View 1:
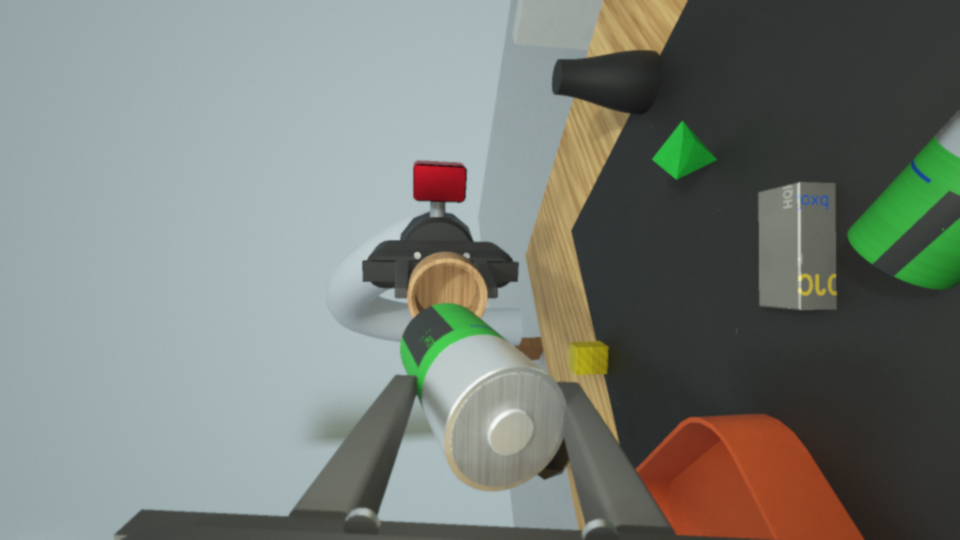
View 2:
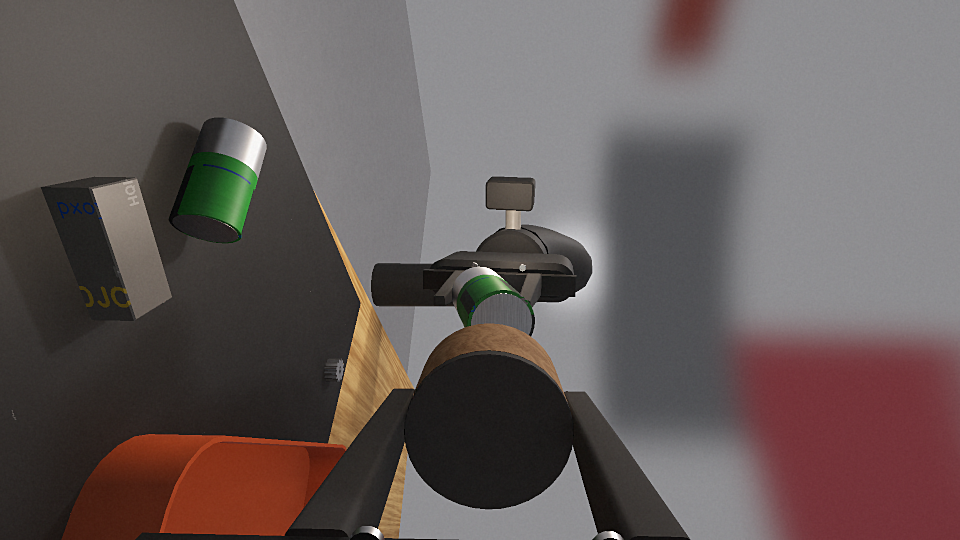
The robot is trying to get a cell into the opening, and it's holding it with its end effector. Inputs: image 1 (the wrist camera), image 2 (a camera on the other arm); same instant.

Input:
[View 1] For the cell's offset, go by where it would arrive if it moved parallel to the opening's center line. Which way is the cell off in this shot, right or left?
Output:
It's off to the left.
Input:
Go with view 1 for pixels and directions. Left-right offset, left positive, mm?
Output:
5 mm
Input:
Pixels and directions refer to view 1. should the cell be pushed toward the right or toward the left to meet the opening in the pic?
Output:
toward the right
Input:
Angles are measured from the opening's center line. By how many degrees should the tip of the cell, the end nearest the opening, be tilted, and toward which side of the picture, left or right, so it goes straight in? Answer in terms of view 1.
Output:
12° to the right
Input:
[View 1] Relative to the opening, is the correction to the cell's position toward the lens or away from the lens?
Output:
Away from the lens
